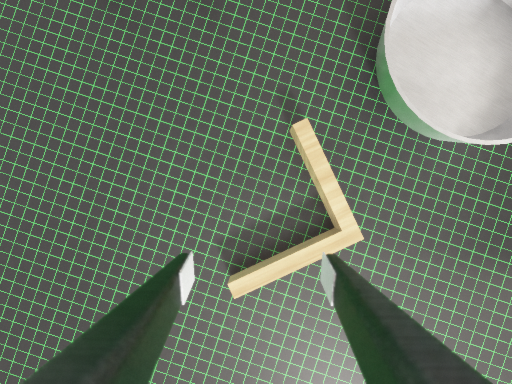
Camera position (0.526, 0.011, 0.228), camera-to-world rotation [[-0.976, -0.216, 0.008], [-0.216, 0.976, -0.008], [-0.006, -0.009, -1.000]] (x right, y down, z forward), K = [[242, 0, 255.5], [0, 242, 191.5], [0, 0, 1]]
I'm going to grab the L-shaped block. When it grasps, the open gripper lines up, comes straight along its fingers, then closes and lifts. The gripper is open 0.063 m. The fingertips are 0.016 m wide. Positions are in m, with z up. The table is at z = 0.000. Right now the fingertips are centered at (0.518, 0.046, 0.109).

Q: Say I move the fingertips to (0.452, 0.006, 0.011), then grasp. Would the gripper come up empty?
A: No.
